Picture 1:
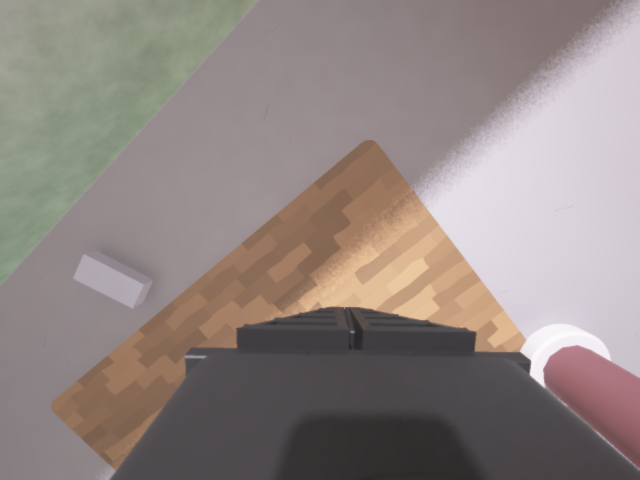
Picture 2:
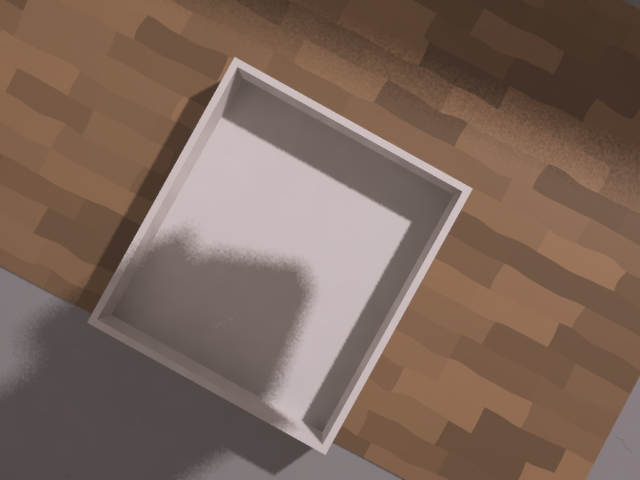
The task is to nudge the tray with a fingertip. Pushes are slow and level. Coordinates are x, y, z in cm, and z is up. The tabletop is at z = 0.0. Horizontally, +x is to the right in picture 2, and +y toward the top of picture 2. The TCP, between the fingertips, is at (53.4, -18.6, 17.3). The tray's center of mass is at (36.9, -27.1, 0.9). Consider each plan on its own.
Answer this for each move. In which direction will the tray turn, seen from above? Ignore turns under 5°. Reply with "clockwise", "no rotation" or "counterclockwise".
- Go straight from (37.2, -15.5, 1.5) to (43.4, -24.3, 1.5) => clockwise
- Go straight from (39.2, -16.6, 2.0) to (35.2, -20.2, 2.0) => counterclockwise
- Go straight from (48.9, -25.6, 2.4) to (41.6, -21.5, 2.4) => counterclockwise
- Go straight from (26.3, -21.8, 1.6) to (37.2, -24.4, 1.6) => clockwise
